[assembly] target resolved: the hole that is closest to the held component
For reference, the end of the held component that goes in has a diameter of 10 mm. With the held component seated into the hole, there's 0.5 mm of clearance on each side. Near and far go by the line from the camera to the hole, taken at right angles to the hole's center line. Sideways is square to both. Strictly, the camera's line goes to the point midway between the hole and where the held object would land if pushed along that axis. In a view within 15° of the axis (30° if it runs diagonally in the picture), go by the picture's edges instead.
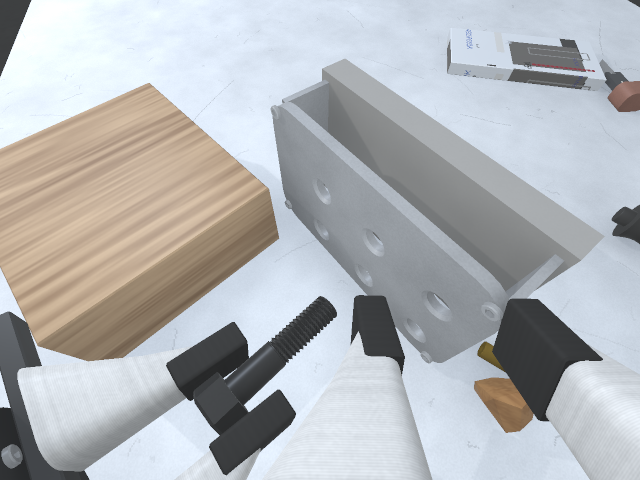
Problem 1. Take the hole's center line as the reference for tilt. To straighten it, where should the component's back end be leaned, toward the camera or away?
It should be leaned away from the camera.

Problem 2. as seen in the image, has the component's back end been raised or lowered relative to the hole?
it's been lowered.

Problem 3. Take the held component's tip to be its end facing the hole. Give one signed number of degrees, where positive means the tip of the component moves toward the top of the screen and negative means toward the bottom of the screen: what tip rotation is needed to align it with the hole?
-5

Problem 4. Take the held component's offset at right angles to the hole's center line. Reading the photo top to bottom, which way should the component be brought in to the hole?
Toward the top

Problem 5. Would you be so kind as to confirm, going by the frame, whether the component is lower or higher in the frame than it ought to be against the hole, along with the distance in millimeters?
Lower, 9.6 mm

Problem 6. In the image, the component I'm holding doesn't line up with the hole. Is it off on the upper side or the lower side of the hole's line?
lower

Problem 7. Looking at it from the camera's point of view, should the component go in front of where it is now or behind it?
behind

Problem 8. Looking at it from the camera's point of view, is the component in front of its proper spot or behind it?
front
